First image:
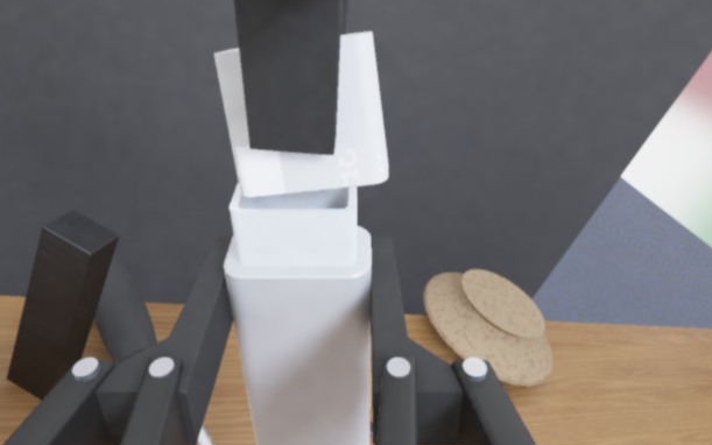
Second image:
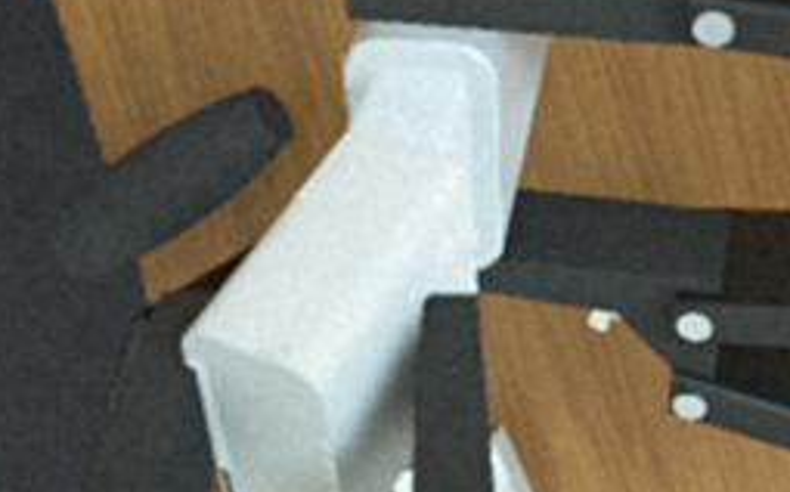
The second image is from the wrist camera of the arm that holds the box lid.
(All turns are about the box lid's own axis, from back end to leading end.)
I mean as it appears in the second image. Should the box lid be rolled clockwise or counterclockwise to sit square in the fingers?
Clockwise
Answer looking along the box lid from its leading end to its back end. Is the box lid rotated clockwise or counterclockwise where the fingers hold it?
Clockwise
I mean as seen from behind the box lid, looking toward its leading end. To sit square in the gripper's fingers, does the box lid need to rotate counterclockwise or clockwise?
Clockwise
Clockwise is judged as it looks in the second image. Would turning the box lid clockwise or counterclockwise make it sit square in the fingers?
Clockwise
